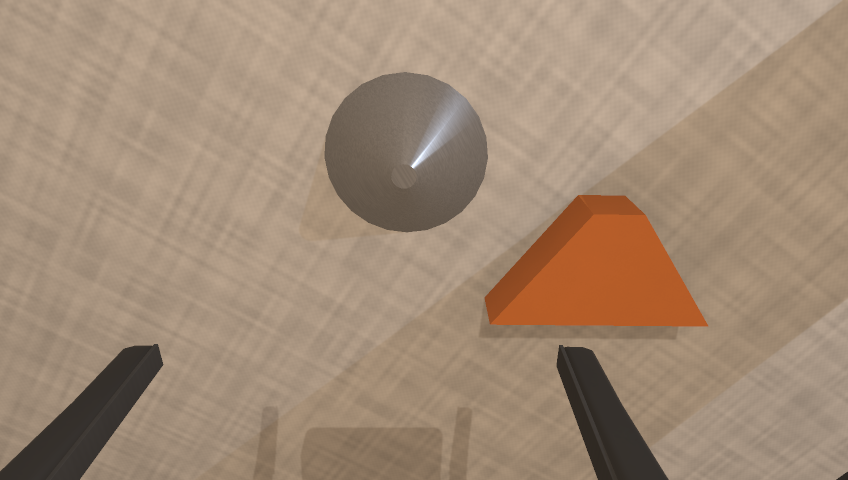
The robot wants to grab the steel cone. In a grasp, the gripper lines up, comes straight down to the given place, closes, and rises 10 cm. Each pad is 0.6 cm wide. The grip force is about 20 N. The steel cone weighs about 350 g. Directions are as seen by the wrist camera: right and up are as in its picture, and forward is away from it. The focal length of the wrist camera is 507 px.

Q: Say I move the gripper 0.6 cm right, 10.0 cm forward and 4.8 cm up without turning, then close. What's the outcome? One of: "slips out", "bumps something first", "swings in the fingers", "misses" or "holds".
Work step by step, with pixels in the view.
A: Open fingertips: [297, 187] and [508, 187]
Their height above the table: 1.8 cm
Way in: clear.
The fingers overlap it by 1.0 cm from their tips.
They meet a corner or a slope.
That's too steep for friction to hold.
Answer: slips out

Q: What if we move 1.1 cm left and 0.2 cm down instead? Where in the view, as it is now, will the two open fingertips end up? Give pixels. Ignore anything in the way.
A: [110, 360] and [507, 362]

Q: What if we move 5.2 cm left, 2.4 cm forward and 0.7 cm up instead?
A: [15, 309] and [343, 310]

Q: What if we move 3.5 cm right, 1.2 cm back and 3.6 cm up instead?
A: [304, 188] and [747, 190]

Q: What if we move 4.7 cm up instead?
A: [161, 142] and [557, 143]
